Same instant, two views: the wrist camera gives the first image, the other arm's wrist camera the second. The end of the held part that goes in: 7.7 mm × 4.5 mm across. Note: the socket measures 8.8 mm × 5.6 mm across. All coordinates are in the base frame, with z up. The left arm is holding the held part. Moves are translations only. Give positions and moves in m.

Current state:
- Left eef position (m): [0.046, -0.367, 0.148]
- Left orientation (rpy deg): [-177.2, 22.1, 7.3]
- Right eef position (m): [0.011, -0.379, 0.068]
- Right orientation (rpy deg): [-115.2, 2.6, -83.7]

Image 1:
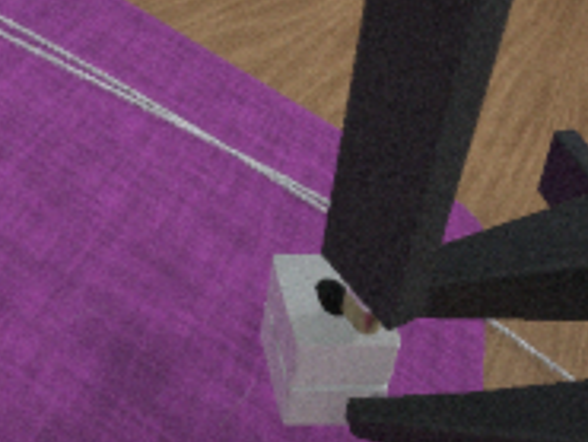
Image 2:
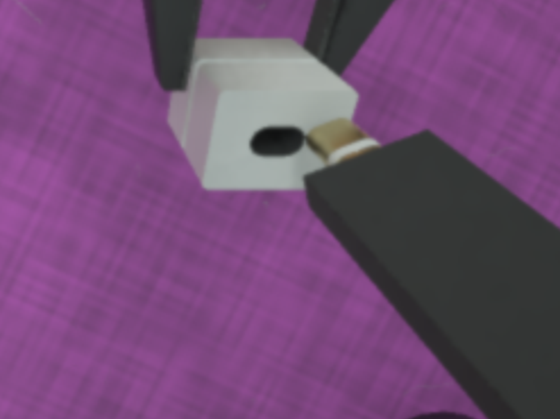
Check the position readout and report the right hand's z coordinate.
0.068 m
